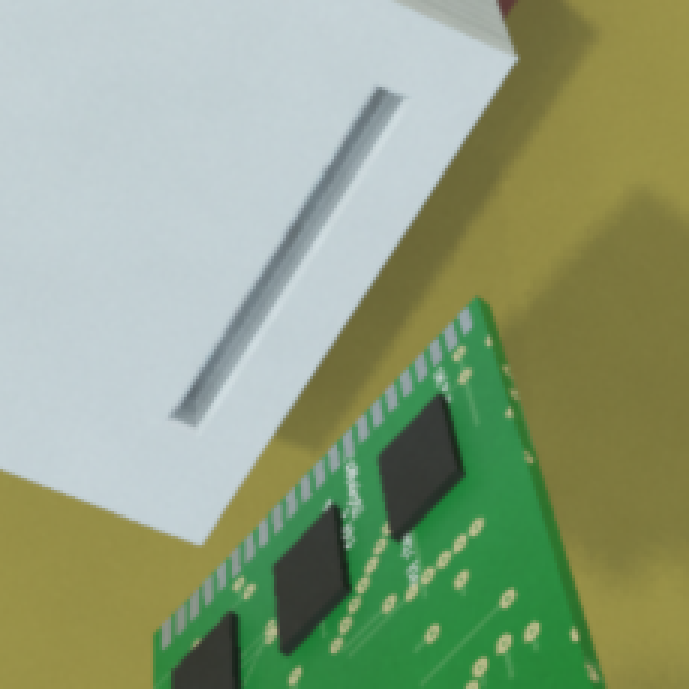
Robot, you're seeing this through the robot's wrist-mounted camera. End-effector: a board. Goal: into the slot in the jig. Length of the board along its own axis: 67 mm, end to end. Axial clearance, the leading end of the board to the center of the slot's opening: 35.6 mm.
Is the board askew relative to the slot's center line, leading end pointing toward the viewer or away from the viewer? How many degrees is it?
Away, 5.9 degrees
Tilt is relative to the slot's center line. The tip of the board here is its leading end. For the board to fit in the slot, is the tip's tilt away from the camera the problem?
Yes
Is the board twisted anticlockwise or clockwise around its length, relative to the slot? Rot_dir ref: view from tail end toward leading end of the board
Clockwise
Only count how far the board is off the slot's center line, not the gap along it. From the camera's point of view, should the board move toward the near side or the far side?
Toward the far side.
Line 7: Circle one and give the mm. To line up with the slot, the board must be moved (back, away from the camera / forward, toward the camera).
Back, away from the camera, 1.2 mm
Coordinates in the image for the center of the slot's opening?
[283, 267]
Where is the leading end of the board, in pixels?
[317, 472]
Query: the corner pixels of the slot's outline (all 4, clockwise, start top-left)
[378, 89], [405, 101], [196, 432], [171, 422]
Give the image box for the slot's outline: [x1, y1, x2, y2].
[171, 89, 405, 432]
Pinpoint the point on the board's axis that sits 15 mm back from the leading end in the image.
[329, 572]
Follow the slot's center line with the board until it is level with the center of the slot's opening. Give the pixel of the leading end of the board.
[293, 257]
